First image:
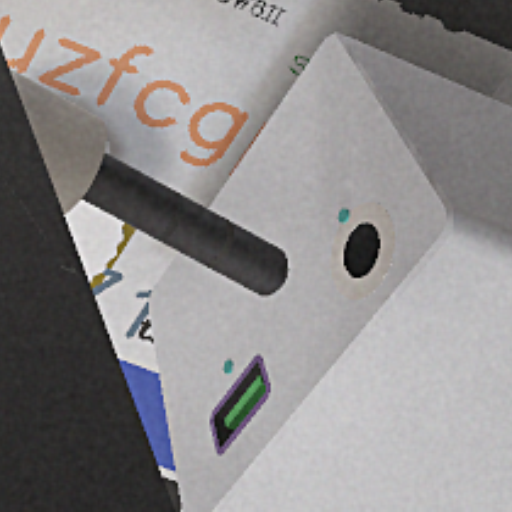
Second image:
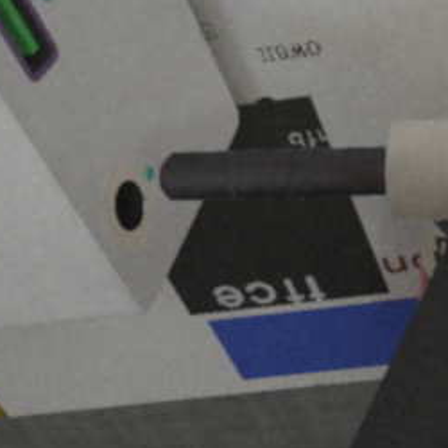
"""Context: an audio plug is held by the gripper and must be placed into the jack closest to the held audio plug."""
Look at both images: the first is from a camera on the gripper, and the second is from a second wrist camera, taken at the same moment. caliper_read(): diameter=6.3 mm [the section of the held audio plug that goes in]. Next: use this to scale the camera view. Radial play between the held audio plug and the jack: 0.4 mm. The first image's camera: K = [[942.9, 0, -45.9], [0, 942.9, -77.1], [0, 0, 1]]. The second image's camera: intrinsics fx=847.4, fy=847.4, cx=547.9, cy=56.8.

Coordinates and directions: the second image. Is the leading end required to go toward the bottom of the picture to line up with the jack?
Yes
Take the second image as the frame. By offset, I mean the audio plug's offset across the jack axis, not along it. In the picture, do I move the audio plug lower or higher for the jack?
Move it lower in the picture.
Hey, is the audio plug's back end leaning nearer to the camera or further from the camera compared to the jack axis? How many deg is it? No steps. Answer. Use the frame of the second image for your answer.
Further, 5 degrees
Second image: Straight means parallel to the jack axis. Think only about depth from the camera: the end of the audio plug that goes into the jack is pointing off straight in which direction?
Toward the camera
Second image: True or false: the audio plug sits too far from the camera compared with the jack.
False
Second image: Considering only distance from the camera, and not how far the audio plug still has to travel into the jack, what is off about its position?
It is too close to the camera
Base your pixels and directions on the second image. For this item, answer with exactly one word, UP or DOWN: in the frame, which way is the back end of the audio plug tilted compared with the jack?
DOWN
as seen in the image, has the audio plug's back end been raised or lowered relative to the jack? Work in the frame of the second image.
it's been lowered.
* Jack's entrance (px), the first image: [361, 250]
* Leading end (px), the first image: [276, 275]
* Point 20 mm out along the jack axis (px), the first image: [221, 193]
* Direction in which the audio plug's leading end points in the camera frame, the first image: [0.86, 0.49, 0.14]
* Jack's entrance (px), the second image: [129, 205]
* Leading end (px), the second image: [166, 176]
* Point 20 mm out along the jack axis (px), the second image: [267, 188]
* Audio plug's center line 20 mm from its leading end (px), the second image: [319, 172]
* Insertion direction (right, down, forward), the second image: [-0.99, 0.13, 0.09]
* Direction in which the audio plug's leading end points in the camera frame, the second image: [-1.00, 0.03, 0.01]
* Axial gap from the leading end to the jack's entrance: 9.3 mm
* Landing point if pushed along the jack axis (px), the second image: [100, 184]
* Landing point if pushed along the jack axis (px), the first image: [340, 300]
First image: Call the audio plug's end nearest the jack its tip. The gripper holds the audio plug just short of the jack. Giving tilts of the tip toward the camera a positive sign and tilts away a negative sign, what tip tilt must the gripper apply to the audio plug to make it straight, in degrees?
+4°
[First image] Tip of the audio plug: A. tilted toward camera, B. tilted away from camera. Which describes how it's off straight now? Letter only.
B
